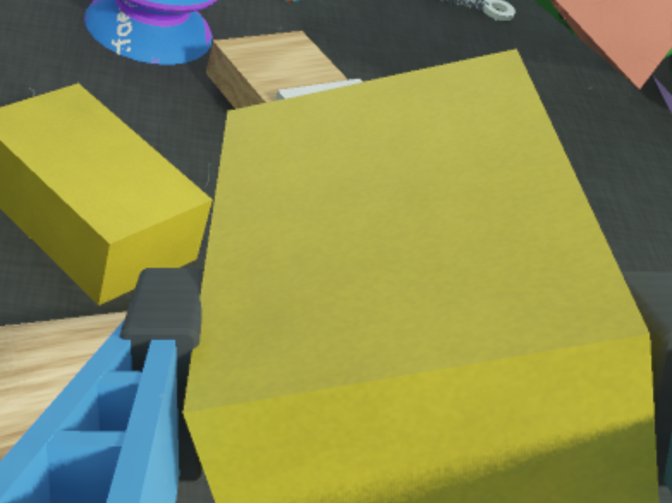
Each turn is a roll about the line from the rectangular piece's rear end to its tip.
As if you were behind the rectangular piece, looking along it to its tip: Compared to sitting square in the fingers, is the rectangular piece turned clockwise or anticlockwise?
Anticlockwise
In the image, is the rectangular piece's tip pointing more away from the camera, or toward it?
Away
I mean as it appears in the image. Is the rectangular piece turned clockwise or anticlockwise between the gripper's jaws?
Anticlockwise
